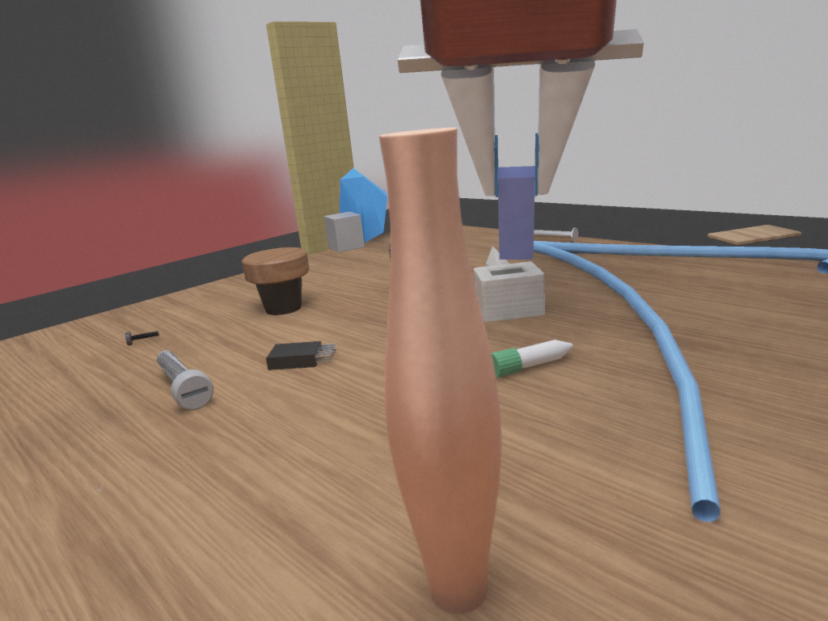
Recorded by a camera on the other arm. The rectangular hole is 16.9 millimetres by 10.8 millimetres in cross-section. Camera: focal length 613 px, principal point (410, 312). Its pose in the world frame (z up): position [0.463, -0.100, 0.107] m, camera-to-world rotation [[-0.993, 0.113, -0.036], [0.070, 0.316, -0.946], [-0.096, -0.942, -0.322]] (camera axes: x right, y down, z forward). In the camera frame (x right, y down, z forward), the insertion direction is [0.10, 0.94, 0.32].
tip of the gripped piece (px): (516, 253)
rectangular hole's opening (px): (507, 270)
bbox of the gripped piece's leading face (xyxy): [499, 247, 533, 259]
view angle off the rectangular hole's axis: 74 degrees
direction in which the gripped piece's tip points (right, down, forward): [0.11, 0.76, 0.64]
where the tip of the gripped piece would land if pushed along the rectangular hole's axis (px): (516, 269)
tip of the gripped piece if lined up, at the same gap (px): (507, 254)
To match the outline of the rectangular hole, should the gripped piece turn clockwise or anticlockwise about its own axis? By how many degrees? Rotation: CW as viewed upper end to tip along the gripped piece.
anticlockwise, 14 degrees
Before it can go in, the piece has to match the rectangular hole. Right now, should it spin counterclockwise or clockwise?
counterclockwise
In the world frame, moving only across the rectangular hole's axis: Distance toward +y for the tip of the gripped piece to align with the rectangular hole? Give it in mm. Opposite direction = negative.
0
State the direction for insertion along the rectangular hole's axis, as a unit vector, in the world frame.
[0.00, 0.00, -1.00]
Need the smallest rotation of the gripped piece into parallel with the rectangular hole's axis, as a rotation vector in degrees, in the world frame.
[21, -3, 0]
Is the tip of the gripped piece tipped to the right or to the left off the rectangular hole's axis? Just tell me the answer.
left
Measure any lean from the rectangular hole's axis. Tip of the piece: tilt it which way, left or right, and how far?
2° to the right
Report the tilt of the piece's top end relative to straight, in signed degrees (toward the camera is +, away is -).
+21°
